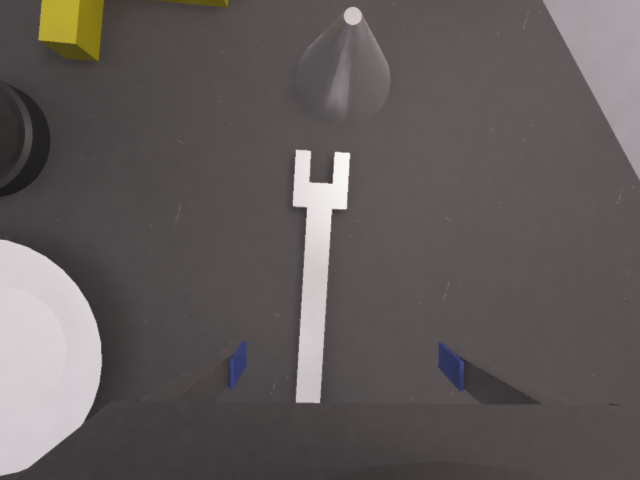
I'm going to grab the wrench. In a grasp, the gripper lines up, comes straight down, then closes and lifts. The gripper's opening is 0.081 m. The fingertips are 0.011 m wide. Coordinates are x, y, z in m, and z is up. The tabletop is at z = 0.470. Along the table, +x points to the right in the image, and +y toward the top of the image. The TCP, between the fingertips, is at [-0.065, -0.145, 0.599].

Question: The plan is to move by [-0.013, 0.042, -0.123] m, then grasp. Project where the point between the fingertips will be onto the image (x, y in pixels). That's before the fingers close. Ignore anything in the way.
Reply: [315, 246]

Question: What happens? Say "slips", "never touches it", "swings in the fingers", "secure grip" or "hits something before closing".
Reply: secure grip
